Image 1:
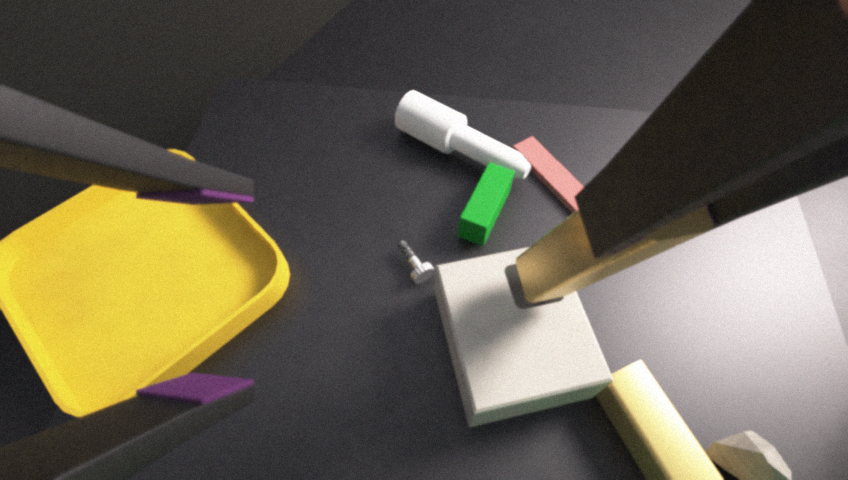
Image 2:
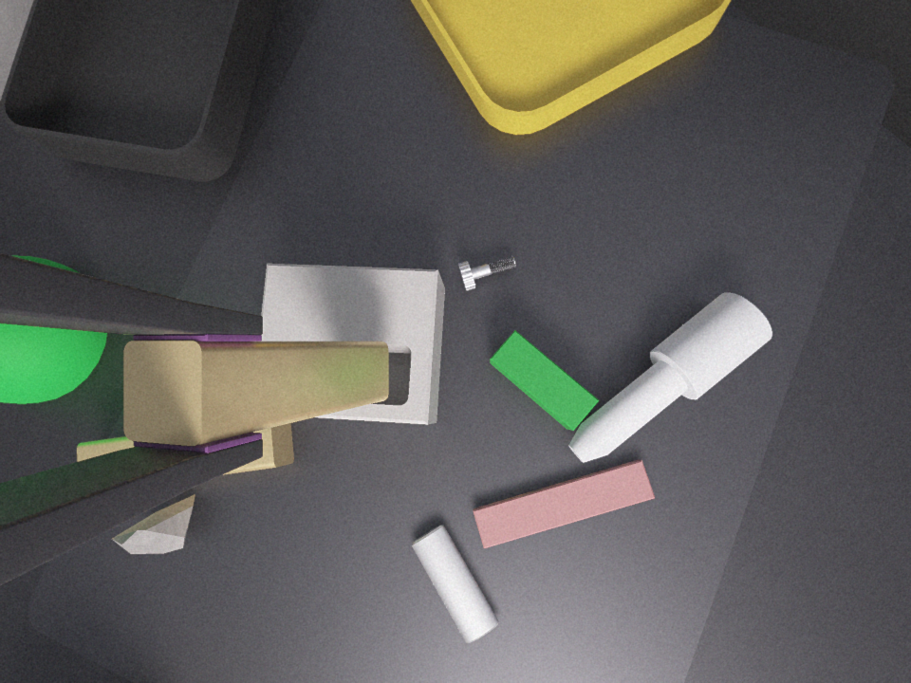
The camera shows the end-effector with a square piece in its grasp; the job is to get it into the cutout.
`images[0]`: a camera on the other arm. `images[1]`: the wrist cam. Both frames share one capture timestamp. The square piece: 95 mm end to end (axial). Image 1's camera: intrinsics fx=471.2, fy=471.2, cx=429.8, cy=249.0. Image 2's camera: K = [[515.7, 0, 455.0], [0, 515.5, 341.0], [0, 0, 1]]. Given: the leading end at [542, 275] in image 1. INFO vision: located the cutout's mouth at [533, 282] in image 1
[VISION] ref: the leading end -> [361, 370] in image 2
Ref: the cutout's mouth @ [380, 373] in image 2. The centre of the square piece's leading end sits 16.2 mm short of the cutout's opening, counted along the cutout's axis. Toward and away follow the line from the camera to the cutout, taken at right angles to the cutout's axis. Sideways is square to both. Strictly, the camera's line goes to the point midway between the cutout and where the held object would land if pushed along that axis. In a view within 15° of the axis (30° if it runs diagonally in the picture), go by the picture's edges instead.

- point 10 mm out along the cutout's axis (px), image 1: [537, 274]
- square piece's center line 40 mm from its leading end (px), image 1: [582, 252]
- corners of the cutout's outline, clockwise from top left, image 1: [502, 266], [548, 256], [566, 300], [517, 310]
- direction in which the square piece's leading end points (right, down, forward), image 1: [-0.19, 0.30, 0.93]
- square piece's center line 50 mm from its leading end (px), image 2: [283, 379]
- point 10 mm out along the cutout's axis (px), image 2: [375, 372]
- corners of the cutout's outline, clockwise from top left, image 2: [353, 342], [412, 345], [407, 406], [347, 402]
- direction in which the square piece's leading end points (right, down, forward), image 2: [0.33, 0.00, 0.95]
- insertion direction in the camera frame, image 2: [0.07, 0.14, 0.99]
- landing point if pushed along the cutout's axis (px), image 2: [370, 373]
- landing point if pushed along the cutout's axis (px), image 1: [536, 289]

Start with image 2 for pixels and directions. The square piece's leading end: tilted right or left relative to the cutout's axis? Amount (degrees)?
right, 15 deg

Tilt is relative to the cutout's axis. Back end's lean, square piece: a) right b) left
b

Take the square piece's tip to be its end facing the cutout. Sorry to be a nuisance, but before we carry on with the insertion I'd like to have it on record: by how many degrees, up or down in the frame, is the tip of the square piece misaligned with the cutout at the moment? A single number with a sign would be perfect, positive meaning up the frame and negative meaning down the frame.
+7°

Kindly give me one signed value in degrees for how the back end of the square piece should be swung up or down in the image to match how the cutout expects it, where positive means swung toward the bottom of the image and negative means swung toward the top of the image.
-7°

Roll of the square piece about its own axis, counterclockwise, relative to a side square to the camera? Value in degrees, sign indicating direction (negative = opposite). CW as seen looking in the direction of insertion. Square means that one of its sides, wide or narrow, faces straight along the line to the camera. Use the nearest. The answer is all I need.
-6

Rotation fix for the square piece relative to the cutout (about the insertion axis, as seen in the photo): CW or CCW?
CW

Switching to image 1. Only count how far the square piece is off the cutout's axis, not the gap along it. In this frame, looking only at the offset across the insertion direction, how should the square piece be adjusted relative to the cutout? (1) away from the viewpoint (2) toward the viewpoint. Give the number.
1

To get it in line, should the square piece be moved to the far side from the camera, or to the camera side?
To the far side from the camera, 3.1 mm.
